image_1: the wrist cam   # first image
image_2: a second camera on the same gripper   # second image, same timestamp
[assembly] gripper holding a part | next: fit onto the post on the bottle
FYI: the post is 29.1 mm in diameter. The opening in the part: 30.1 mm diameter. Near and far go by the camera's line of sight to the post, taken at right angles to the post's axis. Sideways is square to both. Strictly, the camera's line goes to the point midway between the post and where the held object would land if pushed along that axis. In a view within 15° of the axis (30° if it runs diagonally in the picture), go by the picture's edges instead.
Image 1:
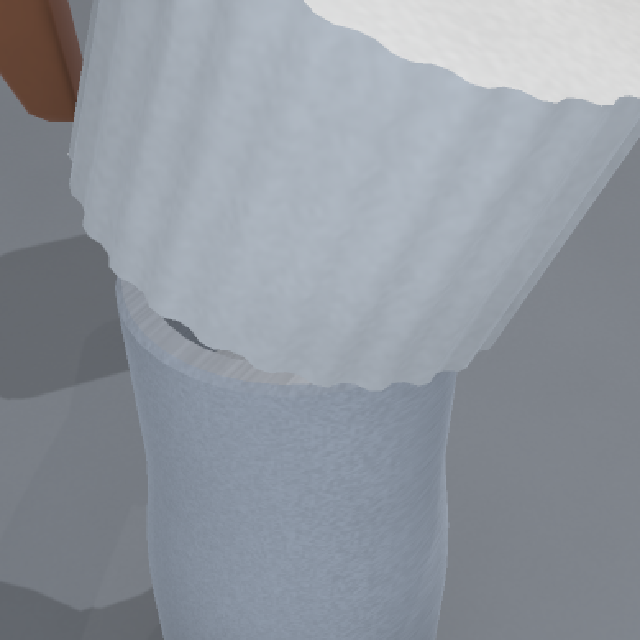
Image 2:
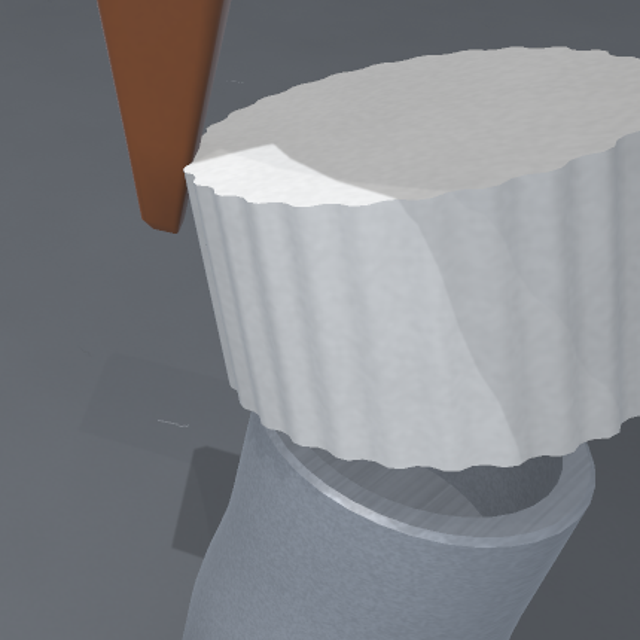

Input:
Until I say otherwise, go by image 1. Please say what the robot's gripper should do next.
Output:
Swing the part's tail end 19° left and 6° away from the camera, pivoting on its lower end. Move the part 1.1 mm left and 1.7 mm away from the camera. Then guide it straight on.
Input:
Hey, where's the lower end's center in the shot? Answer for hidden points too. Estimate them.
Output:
[306, 207]
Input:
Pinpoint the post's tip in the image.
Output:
[293, 268]
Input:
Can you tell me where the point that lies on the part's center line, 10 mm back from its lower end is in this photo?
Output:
[352, 96]
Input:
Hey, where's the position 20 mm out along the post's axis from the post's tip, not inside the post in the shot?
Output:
[287, 24]
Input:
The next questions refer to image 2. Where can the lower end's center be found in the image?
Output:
[422, 349]
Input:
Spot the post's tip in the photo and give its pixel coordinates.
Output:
[416, 416]
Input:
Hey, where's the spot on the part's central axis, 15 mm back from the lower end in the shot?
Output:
[406, 204]
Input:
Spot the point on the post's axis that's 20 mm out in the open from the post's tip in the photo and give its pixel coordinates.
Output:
[483, 245]
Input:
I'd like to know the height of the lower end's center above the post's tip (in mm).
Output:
6.9
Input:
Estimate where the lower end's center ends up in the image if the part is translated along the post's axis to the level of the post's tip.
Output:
[402, 402]
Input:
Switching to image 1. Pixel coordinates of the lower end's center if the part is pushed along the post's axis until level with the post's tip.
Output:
[307, 280]
